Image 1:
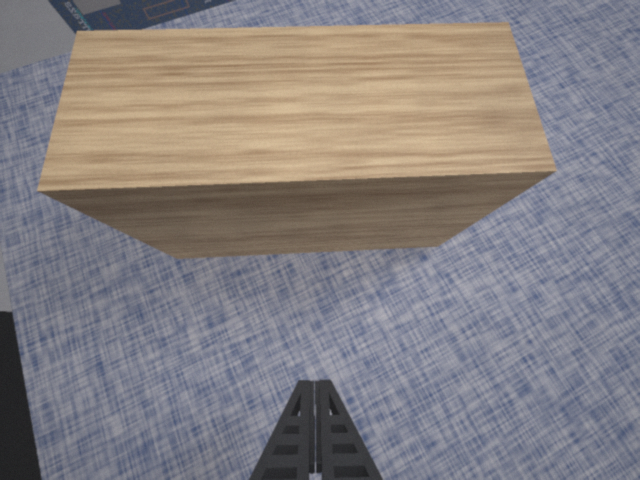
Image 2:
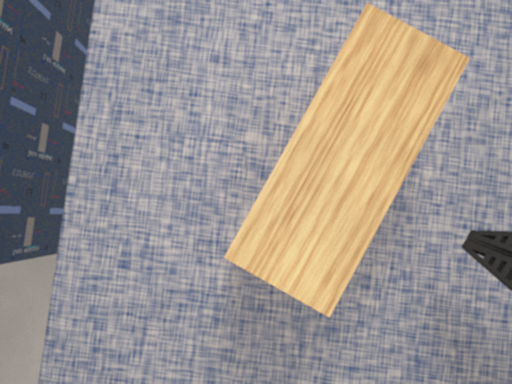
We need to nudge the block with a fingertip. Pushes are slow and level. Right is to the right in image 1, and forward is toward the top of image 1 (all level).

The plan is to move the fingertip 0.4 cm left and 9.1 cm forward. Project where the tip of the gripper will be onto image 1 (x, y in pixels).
[306, 164]

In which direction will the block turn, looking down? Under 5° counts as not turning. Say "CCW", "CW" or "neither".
neither
